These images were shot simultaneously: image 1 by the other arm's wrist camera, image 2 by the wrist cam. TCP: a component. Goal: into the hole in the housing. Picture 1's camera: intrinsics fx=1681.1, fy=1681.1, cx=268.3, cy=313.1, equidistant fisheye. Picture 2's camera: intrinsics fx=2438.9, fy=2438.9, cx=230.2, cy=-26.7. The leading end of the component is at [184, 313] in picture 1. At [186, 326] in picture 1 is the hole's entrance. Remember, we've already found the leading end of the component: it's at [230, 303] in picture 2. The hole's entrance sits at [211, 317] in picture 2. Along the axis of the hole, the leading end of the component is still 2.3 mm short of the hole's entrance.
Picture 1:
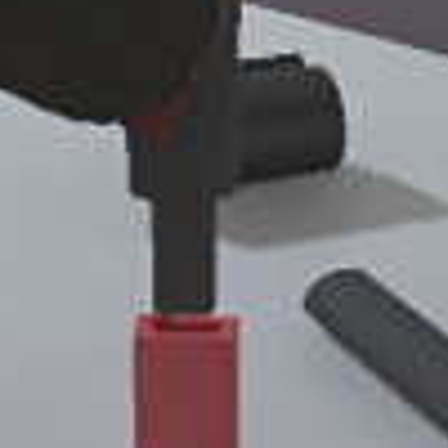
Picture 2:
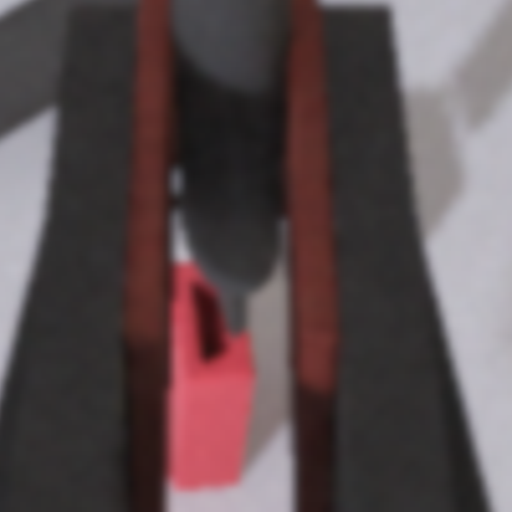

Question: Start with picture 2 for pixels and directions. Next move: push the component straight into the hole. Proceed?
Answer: Not yet. Swing the component's top 3° to the right, pivoting on its leading end. Turn it 7° clockwise, as seen from its top. Shift the component 1.4 mm to the left. Then push it straight in.
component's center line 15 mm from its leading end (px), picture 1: [183, 172]
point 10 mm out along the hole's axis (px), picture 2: [216, 263]
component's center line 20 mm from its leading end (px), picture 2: [230, 189]
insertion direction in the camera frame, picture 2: [-0.05, 0.53, 0.85]
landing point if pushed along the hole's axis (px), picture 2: [229, 316]
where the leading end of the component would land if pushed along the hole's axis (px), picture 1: [185, 333]
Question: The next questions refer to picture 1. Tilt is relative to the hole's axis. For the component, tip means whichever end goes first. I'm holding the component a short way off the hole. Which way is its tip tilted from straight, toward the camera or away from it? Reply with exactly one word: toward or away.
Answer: toward
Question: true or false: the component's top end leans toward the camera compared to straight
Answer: false
